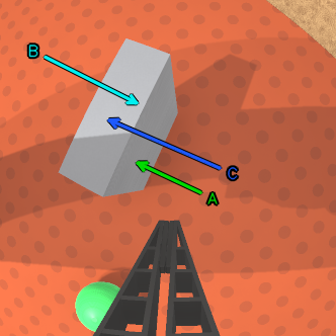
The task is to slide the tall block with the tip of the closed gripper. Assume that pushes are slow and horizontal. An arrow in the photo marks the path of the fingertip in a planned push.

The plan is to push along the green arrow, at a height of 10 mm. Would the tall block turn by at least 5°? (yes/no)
yes

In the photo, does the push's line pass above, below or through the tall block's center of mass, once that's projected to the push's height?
Below it

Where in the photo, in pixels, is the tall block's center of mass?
(135, 133)

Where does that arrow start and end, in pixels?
From (200, 192) to (138, 163)
